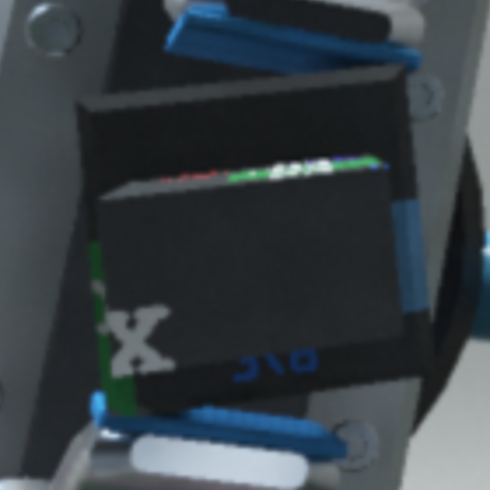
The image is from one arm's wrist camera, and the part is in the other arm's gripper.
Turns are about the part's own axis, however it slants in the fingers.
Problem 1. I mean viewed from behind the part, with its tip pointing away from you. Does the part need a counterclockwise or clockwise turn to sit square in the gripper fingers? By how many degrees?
16° counterclockwise
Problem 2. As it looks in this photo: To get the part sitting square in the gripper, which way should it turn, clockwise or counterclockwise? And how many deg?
16° clockwise
